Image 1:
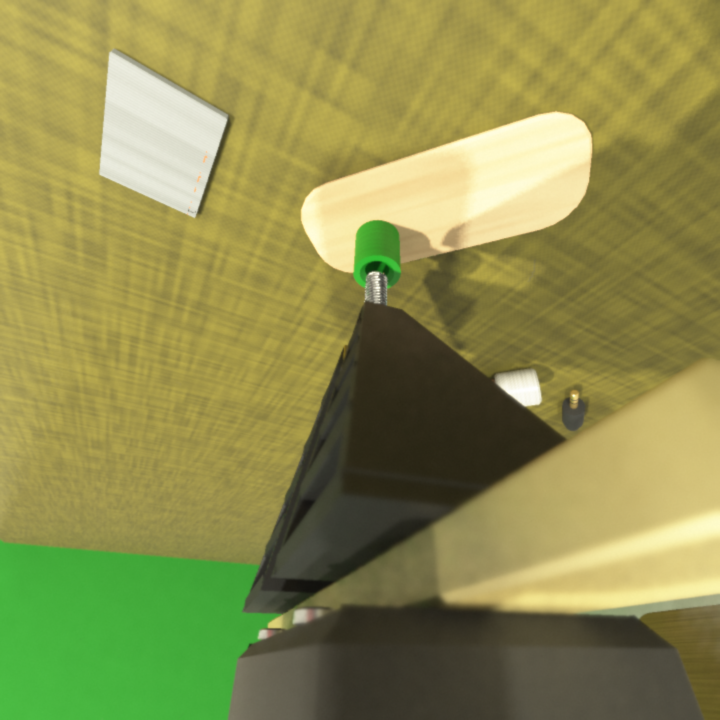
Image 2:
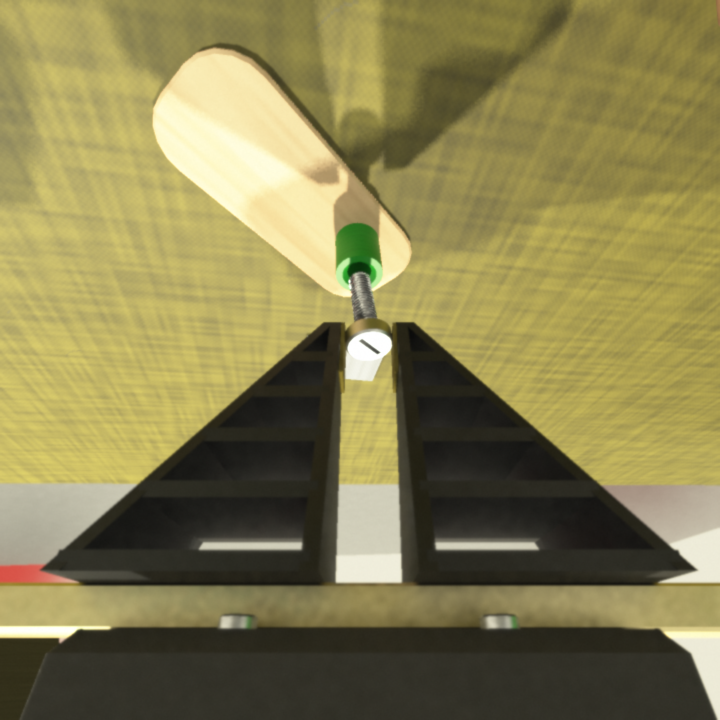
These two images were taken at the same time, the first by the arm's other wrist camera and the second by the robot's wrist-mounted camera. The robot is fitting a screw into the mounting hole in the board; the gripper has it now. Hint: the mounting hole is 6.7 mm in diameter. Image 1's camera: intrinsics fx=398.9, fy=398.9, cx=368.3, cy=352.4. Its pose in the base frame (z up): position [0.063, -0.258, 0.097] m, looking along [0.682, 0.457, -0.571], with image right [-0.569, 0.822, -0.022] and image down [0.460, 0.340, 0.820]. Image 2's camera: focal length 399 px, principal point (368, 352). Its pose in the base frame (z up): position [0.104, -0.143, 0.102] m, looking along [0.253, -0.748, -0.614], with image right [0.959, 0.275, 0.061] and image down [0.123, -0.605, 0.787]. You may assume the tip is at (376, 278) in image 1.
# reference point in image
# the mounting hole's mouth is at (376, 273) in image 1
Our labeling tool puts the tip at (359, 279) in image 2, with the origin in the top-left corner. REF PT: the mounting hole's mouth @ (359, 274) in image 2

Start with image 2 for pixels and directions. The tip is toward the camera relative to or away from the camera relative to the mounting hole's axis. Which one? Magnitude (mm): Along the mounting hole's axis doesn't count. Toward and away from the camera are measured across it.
away, 0.1 mm

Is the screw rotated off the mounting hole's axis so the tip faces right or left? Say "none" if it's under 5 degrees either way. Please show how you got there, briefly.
Tip at (359, 279)
20 mm back along its center line: (368, 335)
If it were straight, that would be at (363, 335)
The difference has a component of 4.7 px right
At about 4.13 px/mm, that's 4.7 / 4.13 = 1.1 mm
Its back end leans asin(1.1 / 20) = 3° that way, so its tip points left
=> none
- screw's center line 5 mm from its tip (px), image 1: (376, 292)
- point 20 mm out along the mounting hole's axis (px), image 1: (376, 331)
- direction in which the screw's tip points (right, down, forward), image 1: [0.04, -0.85, 0.53]
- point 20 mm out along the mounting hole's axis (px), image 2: (363, 329)
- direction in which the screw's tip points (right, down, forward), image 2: [-0.12, -0.78, 0.61]
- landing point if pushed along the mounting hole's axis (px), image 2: (359, 275)
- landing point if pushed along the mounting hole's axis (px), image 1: (376, 273)
